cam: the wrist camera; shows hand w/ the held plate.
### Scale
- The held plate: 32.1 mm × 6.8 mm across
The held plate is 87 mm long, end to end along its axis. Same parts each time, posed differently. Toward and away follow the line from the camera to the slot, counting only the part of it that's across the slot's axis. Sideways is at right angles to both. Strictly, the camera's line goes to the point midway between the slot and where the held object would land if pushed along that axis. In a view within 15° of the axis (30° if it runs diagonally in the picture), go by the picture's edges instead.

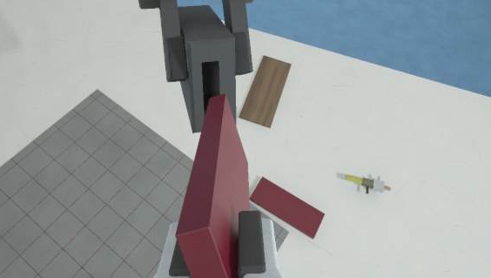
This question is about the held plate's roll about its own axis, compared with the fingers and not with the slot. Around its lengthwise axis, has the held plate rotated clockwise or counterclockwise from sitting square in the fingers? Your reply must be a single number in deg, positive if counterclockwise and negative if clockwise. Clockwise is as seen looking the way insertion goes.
15
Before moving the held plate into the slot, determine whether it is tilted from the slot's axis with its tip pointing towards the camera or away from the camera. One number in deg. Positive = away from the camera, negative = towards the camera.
12
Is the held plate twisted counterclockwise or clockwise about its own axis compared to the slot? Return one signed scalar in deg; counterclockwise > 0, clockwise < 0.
15
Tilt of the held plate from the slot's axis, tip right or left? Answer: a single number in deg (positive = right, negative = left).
10
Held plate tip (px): (229, 130)
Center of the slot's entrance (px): (211, 92)
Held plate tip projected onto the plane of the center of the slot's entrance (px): (211, 88)
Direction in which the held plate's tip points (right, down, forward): [-0.02, -0.23, 0.97]
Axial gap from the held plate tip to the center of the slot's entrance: 44.9 mm

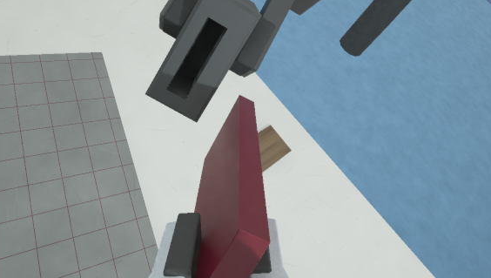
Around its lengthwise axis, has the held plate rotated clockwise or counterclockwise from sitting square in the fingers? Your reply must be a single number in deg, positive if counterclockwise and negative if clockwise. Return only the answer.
-29
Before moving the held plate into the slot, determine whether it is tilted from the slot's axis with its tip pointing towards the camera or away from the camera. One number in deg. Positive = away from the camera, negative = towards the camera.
0
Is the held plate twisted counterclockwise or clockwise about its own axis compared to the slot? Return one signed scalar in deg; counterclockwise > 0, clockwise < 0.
3
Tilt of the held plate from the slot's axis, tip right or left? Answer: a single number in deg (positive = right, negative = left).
0
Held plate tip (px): (228, 130)
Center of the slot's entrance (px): (196, 59)
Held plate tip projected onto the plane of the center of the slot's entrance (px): (228, 130)
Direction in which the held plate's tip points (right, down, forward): [-0.02, -0.23, 0.97]
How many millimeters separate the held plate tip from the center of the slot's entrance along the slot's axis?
Can't tell exactly when looking along the axis: about 0 to 5 mm. A side view would help.

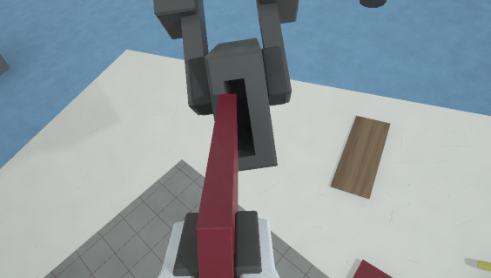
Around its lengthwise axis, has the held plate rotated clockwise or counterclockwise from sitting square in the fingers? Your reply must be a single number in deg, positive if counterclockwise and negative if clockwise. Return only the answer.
0
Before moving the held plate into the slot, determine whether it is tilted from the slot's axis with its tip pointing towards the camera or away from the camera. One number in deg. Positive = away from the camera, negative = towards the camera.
-5
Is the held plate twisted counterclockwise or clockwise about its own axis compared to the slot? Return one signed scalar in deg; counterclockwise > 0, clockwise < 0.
-7
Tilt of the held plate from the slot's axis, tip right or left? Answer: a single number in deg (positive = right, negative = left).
-2
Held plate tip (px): (229, 130)
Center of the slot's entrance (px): (239, 118)
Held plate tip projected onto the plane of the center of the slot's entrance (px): (229, 127)
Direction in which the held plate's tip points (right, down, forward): [-0.02, -0.23, 0.97]
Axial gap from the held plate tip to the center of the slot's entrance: 4.4 mm

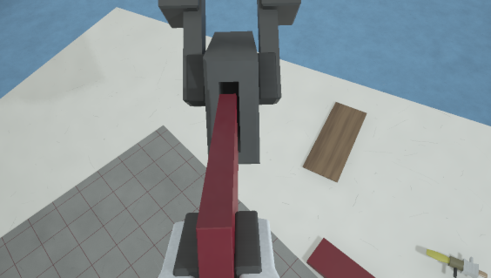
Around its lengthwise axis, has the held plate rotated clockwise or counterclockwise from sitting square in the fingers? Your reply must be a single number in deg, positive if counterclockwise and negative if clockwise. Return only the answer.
0
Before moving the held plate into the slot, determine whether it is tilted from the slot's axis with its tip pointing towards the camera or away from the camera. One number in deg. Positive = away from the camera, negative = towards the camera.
0
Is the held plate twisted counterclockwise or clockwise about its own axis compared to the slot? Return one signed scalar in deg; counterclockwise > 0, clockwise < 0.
0
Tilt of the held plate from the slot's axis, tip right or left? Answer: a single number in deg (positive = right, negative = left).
0
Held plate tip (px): (229, 130)
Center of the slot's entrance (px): (229, 118)
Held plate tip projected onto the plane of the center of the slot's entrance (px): (229, 118)
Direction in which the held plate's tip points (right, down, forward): [-0.02, -0.23, 0.97]
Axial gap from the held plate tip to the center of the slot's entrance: 15.0 mm

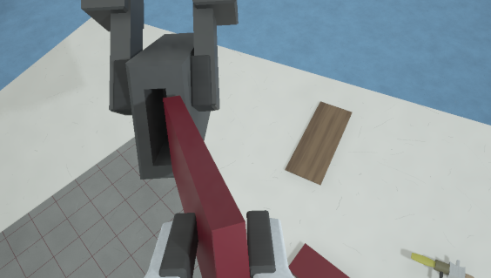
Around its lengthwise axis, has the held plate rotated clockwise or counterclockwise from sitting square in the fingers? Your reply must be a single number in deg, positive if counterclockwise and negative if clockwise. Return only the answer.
3
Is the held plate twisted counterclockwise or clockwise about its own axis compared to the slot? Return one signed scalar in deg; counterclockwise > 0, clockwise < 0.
1
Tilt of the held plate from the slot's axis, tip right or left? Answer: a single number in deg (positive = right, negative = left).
-15
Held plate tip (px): (176, 133)
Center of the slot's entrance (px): (159, 128)
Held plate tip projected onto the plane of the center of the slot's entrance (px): (177, 130)
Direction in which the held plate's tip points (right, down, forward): [-0.31, -0.22, 0.92]
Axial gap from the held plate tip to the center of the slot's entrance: 3.8 mm

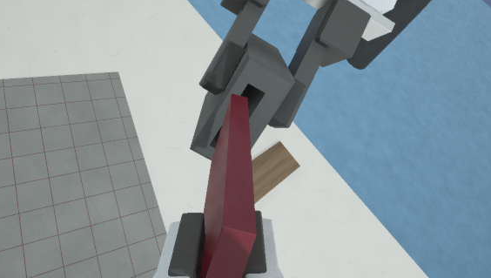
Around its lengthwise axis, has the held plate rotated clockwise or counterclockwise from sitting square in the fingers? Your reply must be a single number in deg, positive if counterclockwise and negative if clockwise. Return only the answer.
-18
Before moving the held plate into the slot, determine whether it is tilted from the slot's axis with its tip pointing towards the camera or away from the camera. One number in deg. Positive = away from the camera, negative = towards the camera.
0
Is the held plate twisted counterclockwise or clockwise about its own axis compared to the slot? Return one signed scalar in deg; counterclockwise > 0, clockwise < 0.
15
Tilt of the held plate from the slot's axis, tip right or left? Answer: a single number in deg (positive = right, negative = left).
0
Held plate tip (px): (228, 130)
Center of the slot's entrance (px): (236, 119)
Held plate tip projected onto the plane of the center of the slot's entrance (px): (229, 120)
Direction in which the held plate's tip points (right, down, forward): [-0.02, -0.23, 0.97]
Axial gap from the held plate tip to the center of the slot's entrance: 12.1 mm

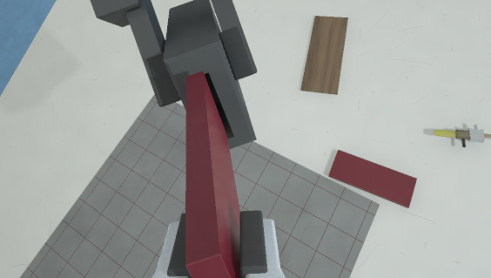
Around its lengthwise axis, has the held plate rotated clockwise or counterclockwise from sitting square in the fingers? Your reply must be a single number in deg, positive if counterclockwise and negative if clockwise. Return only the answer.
15
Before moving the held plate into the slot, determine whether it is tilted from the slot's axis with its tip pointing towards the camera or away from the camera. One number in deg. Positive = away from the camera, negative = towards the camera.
1
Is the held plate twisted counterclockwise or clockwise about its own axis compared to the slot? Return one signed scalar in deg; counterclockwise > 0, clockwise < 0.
-2
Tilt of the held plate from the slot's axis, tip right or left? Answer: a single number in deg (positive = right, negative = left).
1
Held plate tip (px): (207, 107)
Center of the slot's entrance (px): (212, 109)
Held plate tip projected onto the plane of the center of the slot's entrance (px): (206, 97)
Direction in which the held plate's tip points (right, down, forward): [-0.15, -0.39, 0.91]
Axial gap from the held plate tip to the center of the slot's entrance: 8.6 mm
